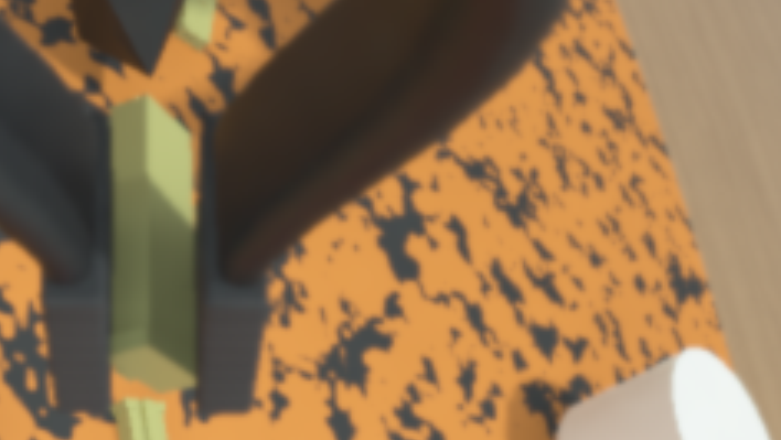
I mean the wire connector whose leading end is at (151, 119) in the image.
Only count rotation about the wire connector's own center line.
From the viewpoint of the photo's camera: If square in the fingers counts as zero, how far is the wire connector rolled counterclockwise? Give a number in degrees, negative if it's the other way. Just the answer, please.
31
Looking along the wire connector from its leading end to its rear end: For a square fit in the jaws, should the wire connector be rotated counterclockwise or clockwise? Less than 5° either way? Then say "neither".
counterclockwise
